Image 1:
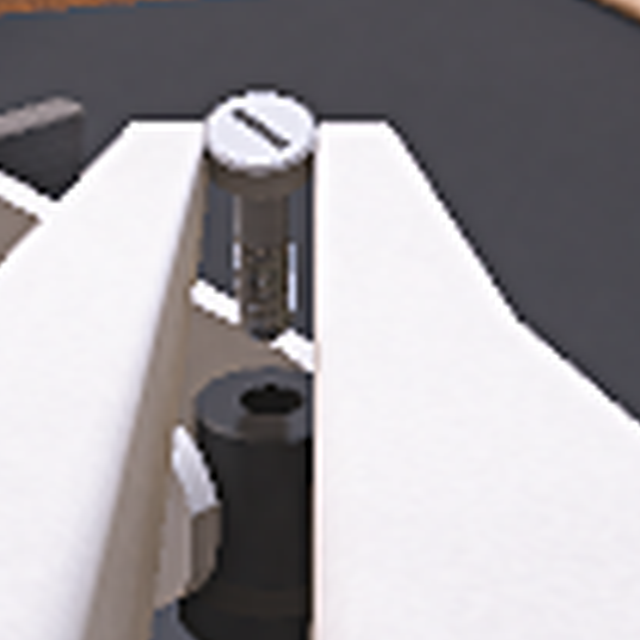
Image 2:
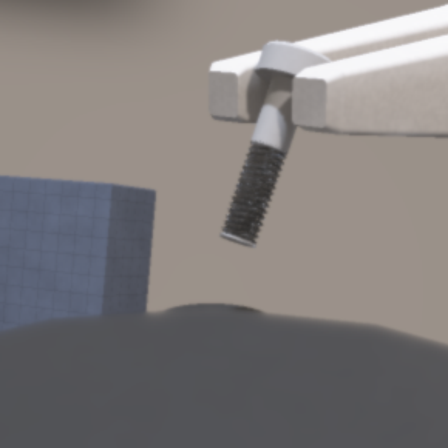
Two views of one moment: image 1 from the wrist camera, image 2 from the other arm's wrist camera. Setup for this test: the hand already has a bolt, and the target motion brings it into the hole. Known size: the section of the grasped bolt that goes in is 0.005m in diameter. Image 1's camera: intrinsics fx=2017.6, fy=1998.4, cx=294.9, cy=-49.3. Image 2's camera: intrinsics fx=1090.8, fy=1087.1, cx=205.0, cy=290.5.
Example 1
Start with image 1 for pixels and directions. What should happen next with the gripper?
Swing the bolt's tail end 23.7 degrees further from the camera, pivoting on its leading end. Shift the bolt 0.7 mm to the right and 3.0 mm further from the camera. Then slide it straight in.
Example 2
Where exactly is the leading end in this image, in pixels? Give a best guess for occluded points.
[264, 323]
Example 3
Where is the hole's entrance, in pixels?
[271, 400]
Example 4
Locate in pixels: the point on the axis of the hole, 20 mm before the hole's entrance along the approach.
[274, 202]
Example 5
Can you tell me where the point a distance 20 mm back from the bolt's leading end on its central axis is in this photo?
[260, 167]
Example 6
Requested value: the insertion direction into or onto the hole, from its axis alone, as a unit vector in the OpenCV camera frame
[-0.01, 0.97, 0.25]
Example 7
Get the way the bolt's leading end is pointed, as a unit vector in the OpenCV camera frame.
[0.01, 0.78, 0.62]
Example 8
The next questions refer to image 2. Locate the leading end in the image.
[237, 241]
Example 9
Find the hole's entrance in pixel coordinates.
[214, 317]
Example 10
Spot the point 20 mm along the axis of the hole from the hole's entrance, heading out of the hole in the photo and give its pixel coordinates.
[216, 156]
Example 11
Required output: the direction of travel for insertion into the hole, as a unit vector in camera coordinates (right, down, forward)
[-0.02, 0.97, 0.25]
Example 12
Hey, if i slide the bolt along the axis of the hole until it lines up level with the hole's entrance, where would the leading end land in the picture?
[235, 314]
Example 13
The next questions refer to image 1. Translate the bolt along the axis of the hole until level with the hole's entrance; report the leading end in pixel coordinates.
[263, 415]
